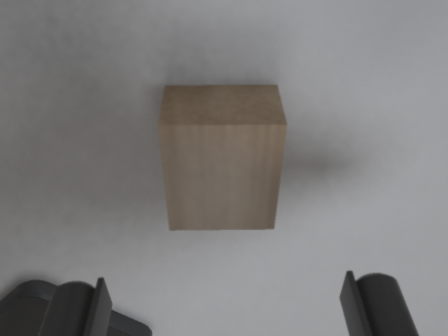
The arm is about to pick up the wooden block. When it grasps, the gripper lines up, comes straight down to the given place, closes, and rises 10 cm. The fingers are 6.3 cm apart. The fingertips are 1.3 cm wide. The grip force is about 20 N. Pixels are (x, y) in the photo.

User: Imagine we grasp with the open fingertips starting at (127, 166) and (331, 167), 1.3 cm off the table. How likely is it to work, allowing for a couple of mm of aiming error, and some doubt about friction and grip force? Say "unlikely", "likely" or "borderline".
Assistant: likely
